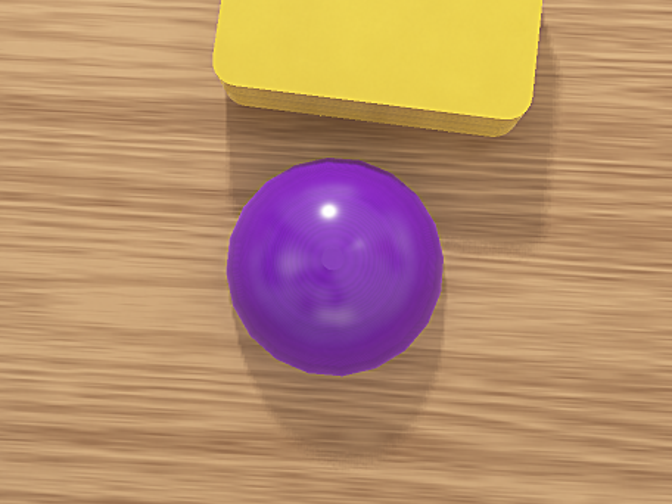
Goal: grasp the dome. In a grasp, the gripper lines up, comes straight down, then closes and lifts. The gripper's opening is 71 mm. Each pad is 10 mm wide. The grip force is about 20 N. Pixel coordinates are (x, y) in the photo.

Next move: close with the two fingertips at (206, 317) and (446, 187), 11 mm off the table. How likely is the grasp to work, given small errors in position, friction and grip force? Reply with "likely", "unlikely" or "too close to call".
too close to call
